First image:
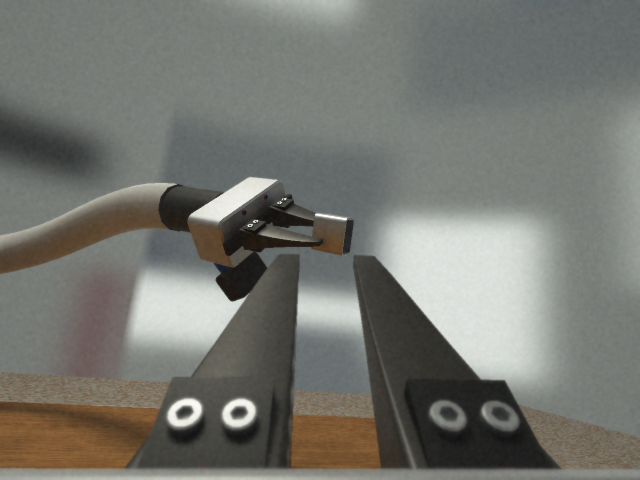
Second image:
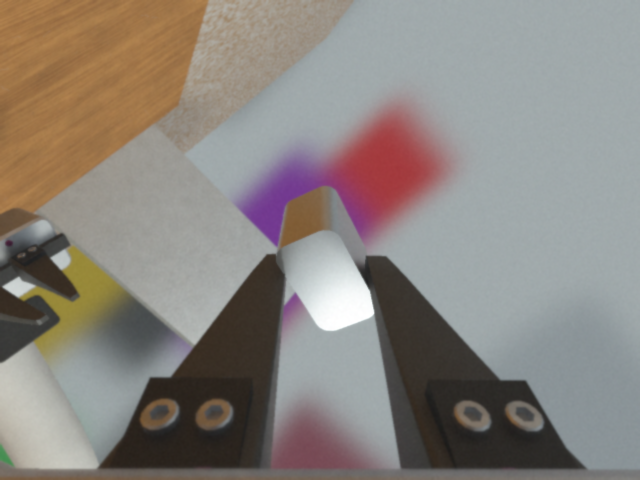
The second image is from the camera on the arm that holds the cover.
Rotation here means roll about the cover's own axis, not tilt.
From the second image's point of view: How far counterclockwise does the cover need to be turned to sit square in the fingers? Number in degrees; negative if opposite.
-28
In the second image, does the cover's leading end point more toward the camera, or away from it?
Away
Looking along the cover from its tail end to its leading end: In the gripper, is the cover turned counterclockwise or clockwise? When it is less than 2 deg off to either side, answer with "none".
Counterclockwise
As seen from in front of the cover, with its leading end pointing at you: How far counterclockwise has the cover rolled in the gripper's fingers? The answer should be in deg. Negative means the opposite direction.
-28
